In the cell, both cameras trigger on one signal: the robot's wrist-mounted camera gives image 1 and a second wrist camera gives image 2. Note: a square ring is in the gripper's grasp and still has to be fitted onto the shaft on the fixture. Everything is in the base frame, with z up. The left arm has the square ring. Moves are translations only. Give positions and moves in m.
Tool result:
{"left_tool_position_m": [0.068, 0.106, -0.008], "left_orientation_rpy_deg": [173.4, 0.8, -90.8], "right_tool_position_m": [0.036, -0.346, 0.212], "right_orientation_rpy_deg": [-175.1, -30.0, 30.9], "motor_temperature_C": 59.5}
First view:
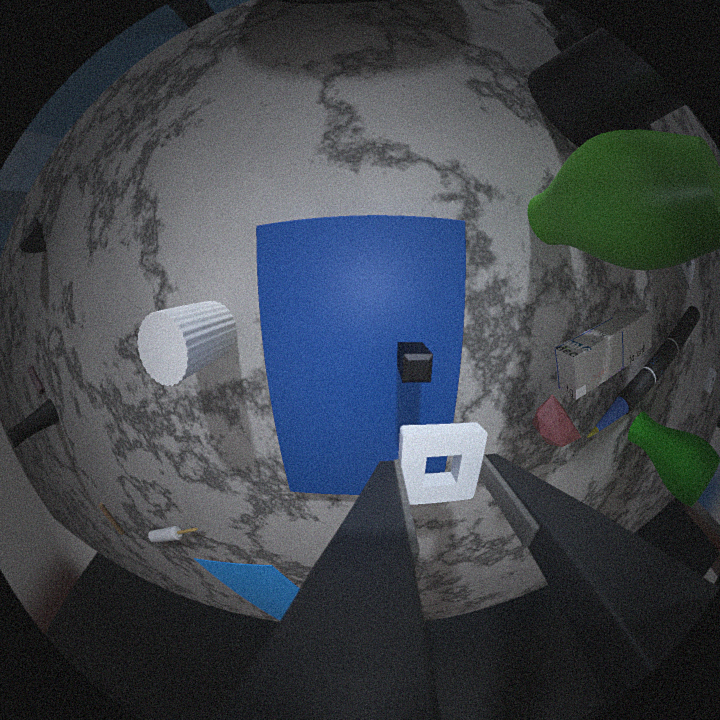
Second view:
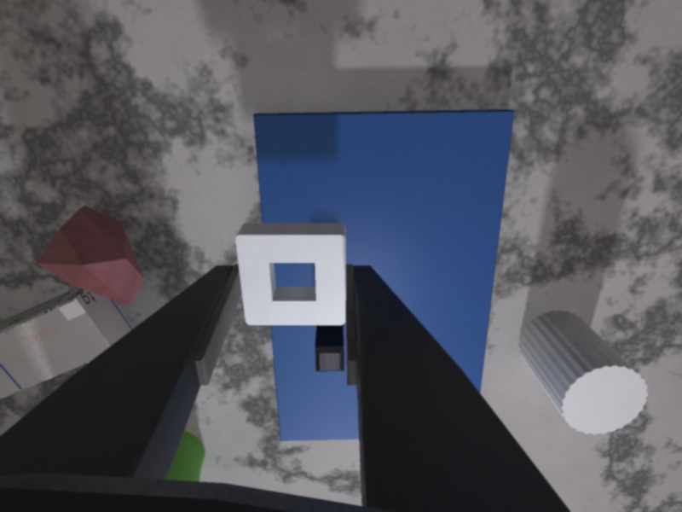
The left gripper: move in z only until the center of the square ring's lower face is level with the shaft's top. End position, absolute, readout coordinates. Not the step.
[0.068, 0.106, -0.010]
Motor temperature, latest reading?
59.5 C
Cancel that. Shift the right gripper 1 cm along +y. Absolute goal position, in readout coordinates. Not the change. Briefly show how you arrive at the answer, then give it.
Now at [0.036, -0.346, 0.212]
Move by [0.000, 0.010, 0.000]
x: 0.036 + 0.000 = 0.036
y: -0.346 + 0.010 = -0.336
z: 0.212 + 0.000 = 0.212
=> [0.036, -0.336, 0.212]
